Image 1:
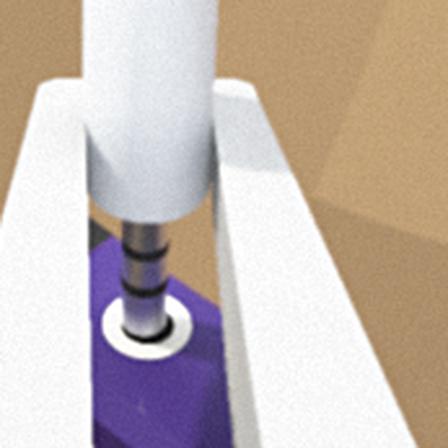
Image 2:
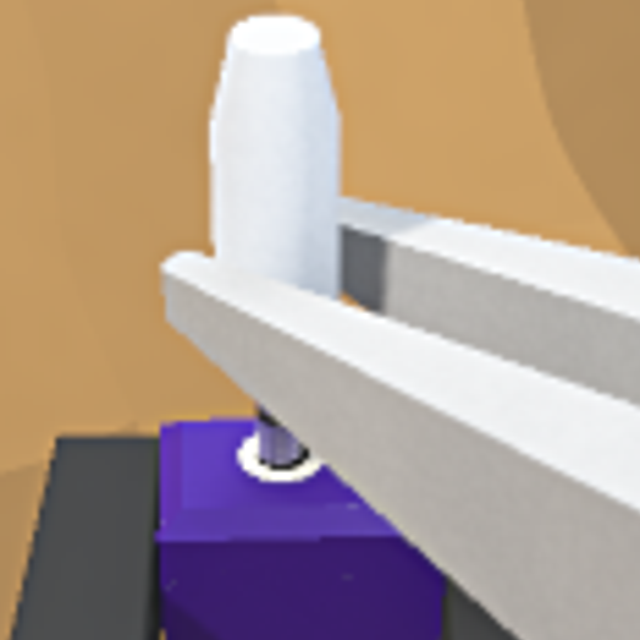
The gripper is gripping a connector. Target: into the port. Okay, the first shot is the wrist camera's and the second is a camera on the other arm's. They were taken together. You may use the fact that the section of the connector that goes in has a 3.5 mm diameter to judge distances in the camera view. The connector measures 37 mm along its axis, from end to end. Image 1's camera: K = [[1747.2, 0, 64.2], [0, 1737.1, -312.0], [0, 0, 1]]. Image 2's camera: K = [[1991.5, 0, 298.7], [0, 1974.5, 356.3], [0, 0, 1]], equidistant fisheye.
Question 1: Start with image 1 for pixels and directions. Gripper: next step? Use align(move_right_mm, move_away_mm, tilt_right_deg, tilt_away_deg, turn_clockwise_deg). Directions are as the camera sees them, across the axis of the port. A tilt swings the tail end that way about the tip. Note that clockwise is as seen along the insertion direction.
align(0.3, 0.0, 0, 0, 0)
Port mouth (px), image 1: (147, 324)
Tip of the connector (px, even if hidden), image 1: (143, 323)
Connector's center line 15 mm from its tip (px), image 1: (147, 168)
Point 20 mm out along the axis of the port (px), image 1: (152, 114)
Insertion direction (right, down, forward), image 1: [0.00, 0.91, 0.42]
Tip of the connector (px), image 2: (279, 455)
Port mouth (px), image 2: (282, 455)
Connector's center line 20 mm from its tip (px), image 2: (276, 240)
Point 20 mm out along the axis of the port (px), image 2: (280, 240)
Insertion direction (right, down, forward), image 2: [0.00, 0.82, 0.58]
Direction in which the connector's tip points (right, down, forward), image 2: [0.01, 0.82, 0.58]
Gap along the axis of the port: 0 mm
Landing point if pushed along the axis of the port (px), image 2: (279, 456)
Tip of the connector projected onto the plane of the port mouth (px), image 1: (143, 324)
